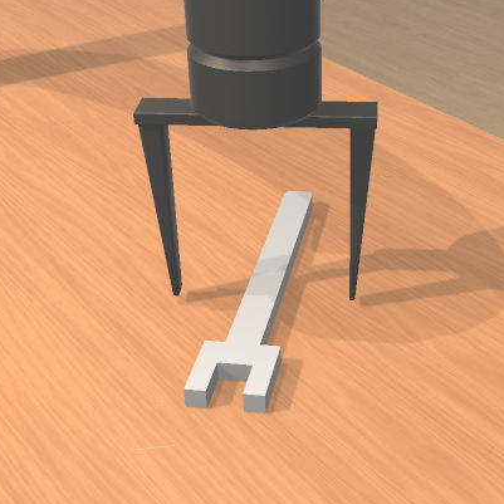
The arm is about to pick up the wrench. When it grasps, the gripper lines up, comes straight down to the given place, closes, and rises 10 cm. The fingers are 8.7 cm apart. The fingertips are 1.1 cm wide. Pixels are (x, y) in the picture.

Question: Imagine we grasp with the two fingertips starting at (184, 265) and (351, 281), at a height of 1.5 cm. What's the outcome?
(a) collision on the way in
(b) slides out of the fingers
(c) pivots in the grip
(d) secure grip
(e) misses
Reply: e
